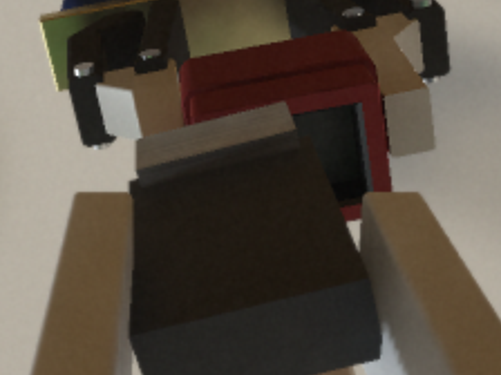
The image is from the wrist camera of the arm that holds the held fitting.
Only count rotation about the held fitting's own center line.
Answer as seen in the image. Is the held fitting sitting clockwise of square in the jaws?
No
